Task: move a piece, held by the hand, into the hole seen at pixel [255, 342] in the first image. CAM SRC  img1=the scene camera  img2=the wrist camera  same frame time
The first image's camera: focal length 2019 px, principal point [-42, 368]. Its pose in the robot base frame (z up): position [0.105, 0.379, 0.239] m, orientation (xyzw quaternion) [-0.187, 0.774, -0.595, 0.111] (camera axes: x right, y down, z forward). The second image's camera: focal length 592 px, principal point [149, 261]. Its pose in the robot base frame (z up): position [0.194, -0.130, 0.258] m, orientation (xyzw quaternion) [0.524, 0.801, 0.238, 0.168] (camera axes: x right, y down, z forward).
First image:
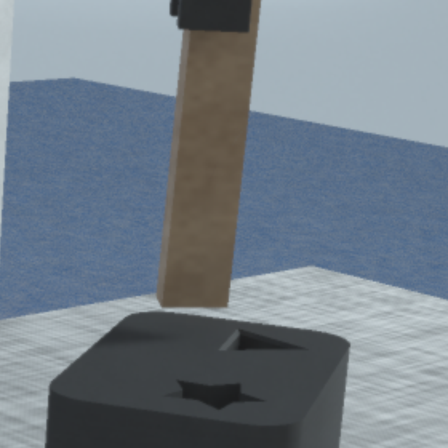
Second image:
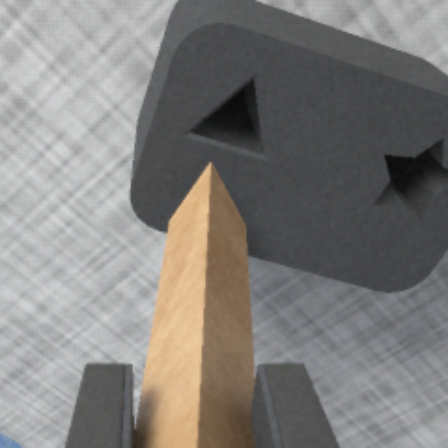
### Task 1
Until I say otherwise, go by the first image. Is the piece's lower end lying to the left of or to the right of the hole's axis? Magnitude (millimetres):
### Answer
Left, 19 mm
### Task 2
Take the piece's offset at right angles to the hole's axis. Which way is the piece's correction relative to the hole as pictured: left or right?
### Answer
Right
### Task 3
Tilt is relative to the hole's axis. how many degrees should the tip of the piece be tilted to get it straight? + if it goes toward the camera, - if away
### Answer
-5.2°
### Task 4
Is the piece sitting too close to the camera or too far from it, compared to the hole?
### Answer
Too far
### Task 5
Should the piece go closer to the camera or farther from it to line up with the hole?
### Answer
Closer
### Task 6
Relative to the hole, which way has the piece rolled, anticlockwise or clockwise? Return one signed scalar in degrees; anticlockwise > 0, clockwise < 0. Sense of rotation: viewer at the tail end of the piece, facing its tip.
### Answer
17.2
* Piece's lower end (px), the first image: [181, 304]
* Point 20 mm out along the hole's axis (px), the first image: [263, 263]
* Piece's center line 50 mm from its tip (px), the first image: [202, 102]
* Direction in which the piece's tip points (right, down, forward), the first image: [-0.08, 0.98, 0.18]
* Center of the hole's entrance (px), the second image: [236, 124]
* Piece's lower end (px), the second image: [208, 203]
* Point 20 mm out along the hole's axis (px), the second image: [245, 157]
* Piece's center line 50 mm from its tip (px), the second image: [202, 323]
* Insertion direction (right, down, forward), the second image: [0.02, -0.56, 0.83]
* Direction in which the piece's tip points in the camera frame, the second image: [0.11, -0.53, 0.84]
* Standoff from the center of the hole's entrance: 7 mm
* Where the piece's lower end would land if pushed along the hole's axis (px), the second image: [206, 190]
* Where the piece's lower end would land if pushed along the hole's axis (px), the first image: [179, 331]
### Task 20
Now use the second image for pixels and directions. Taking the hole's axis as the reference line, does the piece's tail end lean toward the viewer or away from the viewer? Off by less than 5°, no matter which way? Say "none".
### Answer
none
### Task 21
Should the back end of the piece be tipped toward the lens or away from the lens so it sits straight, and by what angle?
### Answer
Away from the lens, 2.8°
